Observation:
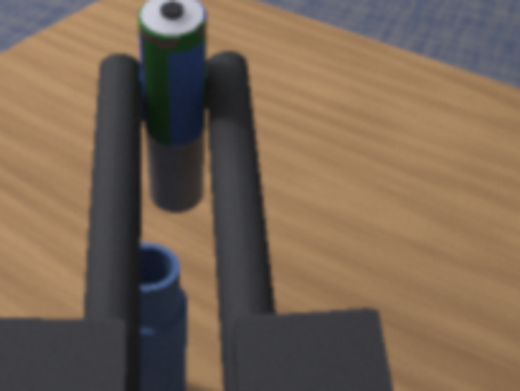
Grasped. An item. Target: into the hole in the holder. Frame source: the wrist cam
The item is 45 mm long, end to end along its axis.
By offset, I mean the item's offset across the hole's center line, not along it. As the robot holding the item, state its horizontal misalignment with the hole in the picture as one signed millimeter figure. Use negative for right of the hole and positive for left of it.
-6.2 mm
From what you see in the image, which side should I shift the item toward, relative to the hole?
The left
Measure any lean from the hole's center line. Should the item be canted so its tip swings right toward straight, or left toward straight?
Left
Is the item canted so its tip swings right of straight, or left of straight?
Right
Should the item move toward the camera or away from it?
away
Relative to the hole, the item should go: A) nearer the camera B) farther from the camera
B
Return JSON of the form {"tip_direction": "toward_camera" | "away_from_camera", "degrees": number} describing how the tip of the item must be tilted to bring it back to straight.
{"tip_direction": "toward_camera", "degrees": 12}
